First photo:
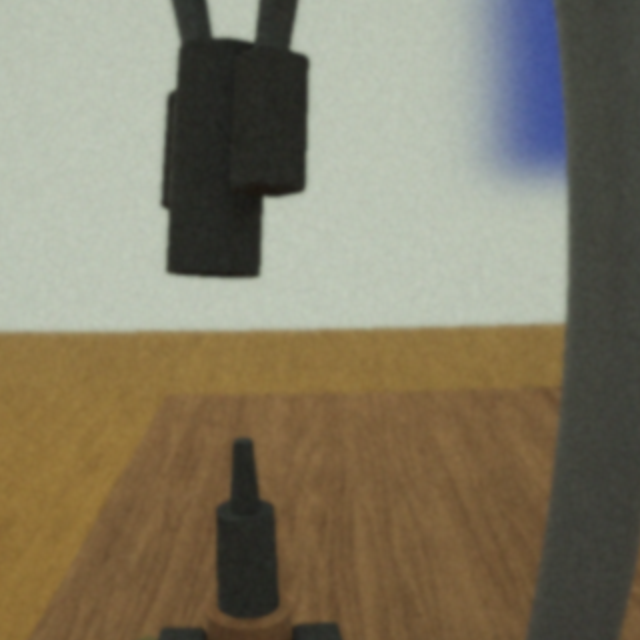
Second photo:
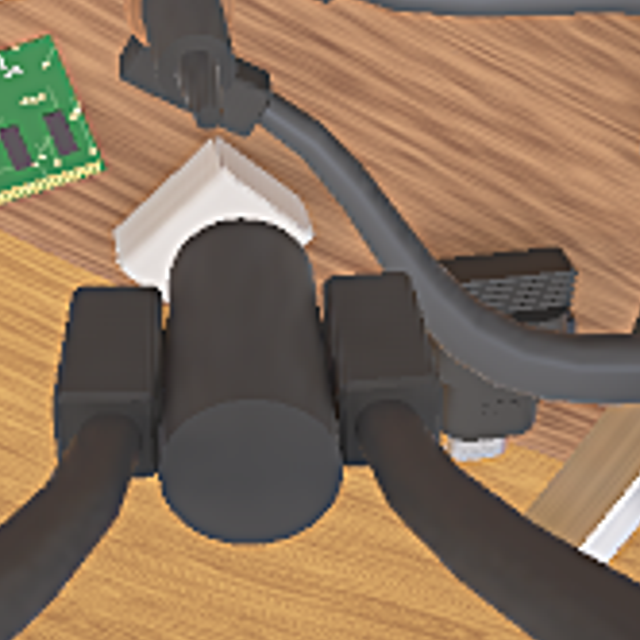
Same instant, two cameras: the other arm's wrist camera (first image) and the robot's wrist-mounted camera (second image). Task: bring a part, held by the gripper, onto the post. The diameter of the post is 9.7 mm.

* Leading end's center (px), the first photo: [213, 275]
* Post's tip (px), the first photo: [242, 440]
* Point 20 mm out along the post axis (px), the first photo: [238, 301]
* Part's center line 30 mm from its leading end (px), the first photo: [223, 62]
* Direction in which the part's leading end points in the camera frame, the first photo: [-0.04, 1.00, -0.07]
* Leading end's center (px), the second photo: [241, 281]
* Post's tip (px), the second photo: [209, 118]
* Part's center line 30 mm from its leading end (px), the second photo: [250, 463]
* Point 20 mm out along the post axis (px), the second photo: [236, 223]
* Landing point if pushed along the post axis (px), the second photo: [208, 148]
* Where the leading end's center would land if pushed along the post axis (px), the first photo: [219, 444]
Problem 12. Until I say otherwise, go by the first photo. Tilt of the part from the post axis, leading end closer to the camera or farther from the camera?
Closer
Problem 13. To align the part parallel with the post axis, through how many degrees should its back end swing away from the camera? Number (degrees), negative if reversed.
-10
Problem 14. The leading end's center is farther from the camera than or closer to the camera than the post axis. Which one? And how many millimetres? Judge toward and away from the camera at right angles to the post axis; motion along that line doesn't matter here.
Closer, 1.6 mm
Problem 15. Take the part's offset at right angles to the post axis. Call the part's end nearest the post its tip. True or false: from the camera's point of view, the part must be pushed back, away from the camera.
True
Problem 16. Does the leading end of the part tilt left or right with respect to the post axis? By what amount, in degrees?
Left, 4°
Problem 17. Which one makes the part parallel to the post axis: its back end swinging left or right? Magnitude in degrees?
Left, 4°
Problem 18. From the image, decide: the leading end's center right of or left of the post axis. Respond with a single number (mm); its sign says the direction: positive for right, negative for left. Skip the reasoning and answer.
-3.3
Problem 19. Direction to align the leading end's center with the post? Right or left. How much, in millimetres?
Right, 3.3 mm
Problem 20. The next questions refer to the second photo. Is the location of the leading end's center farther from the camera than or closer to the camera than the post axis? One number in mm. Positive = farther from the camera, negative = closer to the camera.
3.6
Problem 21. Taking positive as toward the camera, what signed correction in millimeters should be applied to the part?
+3.6 mm
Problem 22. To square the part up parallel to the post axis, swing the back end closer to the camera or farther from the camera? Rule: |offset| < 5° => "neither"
Farther
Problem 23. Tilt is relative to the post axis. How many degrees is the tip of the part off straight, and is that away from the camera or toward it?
10°, away from the camera
